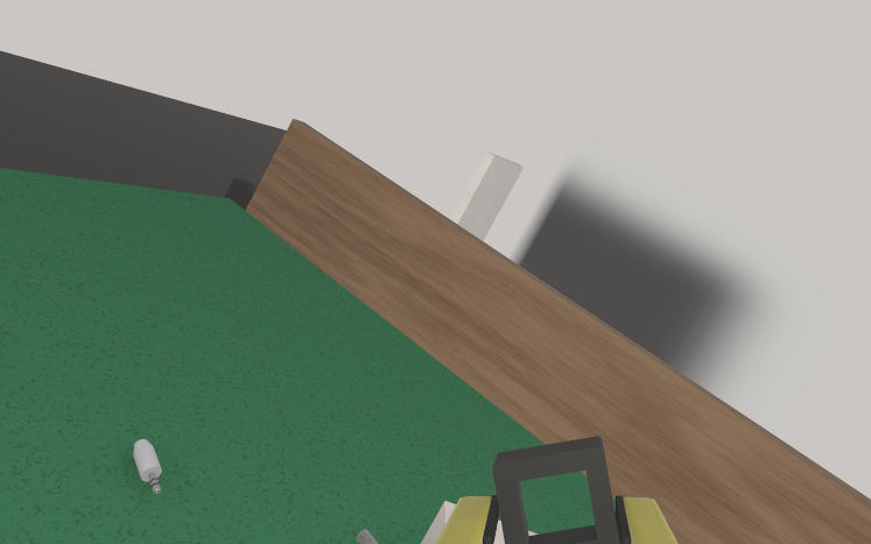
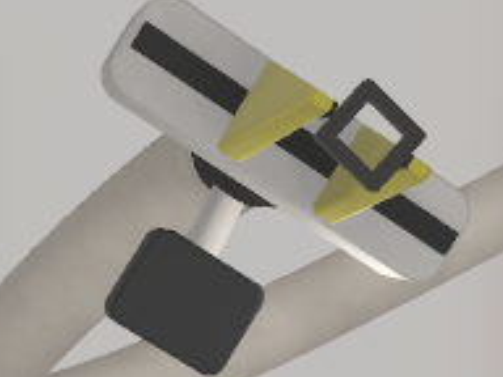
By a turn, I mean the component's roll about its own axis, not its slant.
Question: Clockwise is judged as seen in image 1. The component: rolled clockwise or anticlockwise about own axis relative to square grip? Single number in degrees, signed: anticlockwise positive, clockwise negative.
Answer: 10
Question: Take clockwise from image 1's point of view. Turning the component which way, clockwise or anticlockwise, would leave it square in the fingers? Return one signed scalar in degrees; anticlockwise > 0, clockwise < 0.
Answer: -10
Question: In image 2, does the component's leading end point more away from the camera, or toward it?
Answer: toward
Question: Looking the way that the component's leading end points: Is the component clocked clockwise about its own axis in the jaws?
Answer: no
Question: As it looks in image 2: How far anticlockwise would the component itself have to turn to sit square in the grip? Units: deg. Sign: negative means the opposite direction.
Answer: 10
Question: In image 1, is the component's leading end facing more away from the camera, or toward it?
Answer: away
